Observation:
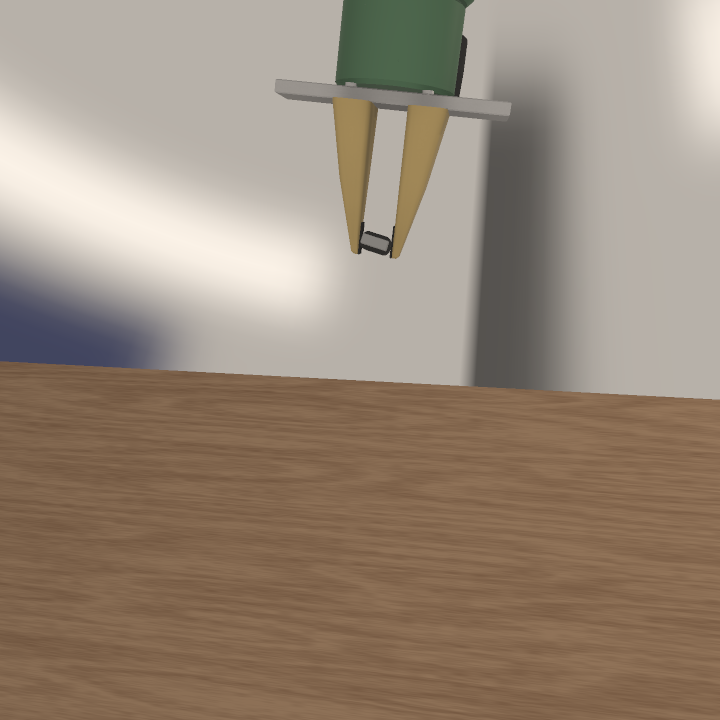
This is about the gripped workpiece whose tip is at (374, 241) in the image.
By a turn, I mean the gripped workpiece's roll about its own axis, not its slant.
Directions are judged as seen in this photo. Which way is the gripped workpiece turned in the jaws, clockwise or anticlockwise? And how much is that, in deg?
Clockwise, 11°

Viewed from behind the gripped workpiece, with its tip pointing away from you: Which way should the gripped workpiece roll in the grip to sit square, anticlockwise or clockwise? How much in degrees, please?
Clockwise, 11°
